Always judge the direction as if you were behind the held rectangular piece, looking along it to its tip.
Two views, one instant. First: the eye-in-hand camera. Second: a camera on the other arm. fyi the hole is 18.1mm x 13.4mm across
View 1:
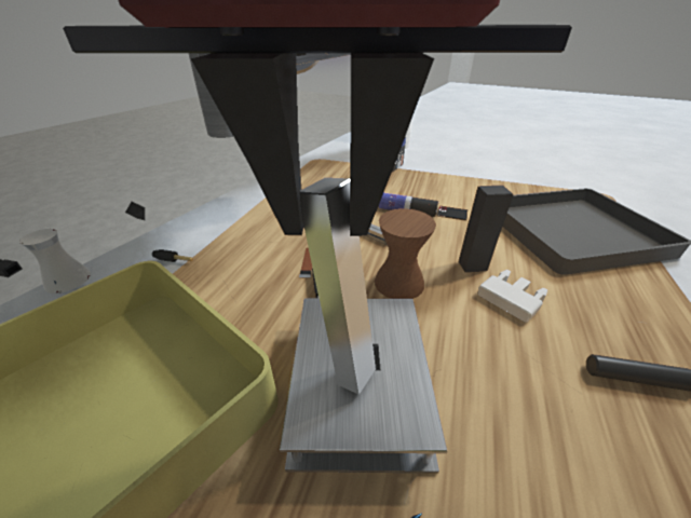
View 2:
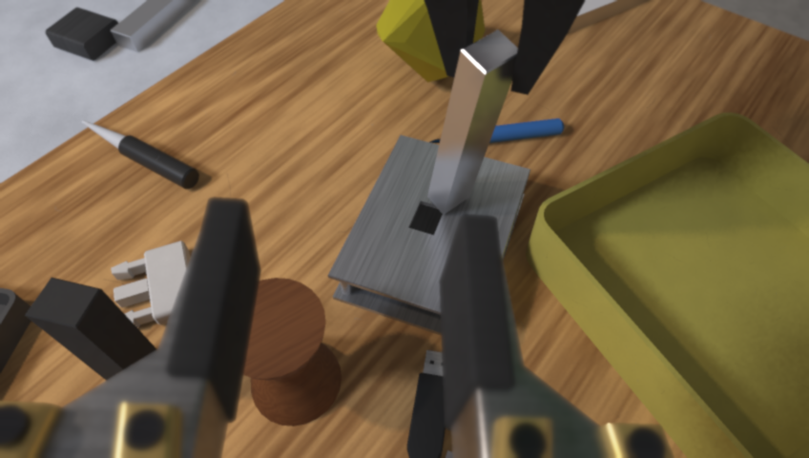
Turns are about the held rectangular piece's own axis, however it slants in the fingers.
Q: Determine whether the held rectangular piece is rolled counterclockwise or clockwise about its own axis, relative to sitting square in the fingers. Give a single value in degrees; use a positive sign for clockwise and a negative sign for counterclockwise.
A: +32

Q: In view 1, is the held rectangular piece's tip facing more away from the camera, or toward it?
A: away
